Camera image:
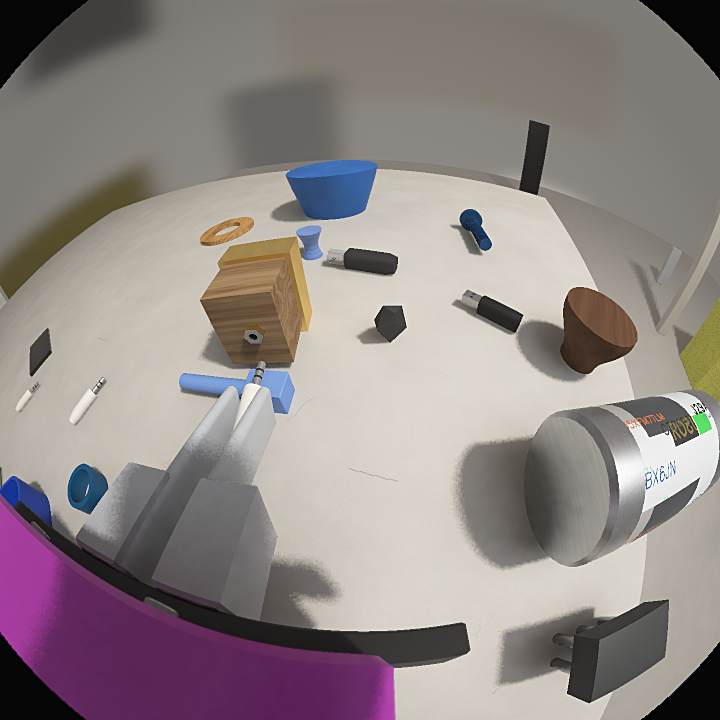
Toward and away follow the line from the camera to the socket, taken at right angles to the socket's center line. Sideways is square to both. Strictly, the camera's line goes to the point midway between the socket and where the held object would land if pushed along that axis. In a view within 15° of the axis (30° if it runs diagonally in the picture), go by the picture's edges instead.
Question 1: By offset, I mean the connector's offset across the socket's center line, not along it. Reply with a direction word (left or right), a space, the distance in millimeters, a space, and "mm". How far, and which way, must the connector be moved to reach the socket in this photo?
left 7.5 mm
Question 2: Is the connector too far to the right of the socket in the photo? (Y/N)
Y
